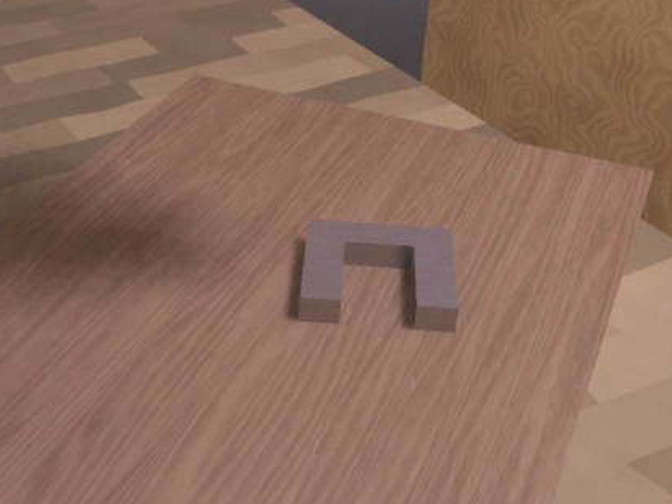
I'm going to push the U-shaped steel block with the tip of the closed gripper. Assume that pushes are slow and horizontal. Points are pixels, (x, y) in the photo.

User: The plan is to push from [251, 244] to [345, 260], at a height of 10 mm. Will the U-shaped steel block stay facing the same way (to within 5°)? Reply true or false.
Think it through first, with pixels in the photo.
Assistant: In the photo, it goes mostly right.
The center of mass is at [378, 267].
The push's line passes through the center of mass.
Pushing right, through the center of mass, slides it with almost no turn.
Answer: true
